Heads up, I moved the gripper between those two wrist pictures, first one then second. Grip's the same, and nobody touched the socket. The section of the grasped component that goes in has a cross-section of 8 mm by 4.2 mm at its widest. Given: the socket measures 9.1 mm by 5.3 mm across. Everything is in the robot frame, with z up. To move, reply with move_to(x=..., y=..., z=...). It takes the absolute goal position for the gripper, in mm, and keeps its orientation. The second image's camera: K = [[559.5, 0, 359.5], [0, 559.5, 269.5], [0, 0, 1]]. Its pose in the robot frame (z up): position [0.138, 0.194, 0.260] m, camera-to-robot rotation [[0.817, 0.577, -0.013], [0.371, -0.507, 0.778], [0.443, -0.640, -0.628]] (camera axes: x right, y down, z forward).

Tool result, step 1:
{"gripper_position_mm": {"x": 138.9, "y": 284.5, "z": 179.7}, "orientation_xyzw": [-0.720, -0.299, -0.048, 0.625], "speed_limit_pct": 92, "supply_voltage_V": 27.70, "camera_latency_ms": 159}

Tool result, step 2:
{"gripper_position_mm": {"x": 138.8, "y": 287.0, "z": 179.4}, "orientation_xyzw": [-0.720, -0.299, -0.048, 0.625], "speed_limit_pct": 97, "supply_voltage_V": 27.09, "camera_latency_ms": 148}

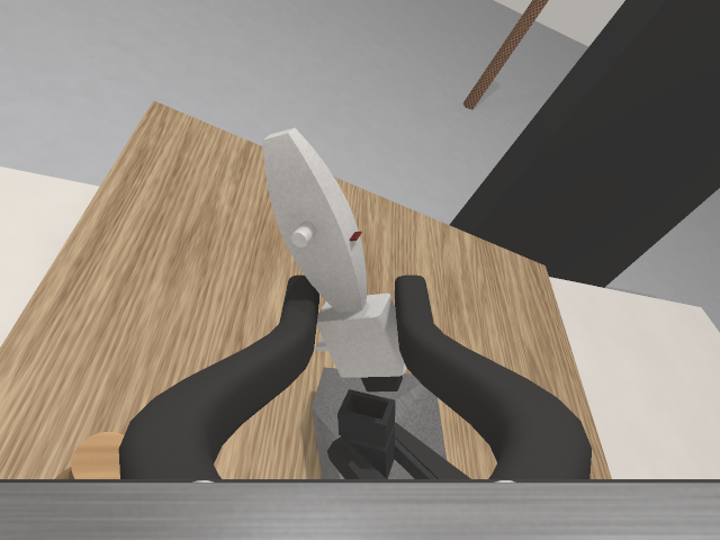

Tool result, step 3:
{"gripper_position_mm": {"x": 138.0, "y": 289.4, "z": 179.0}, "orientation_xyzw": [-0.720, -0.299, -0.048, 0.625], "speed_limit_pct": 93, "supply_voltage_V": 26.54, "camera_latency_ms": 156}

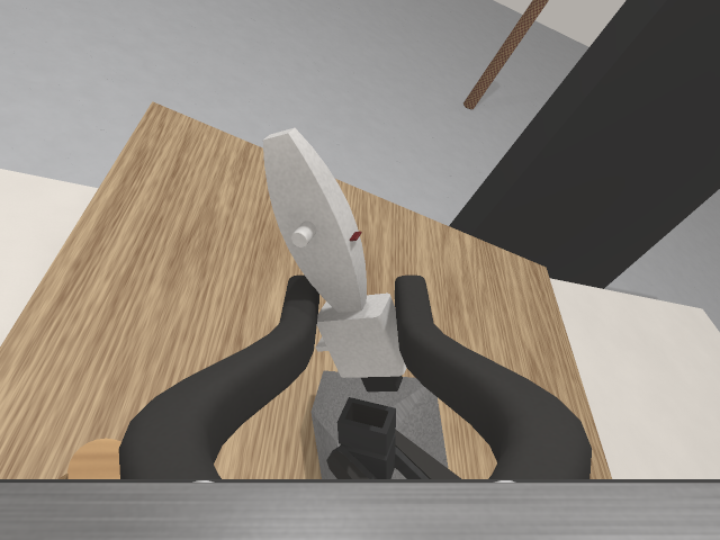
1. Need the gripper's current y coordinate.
289.4
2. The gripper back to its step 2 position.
move_to(x=138.8, y=287.0, z=179.4)
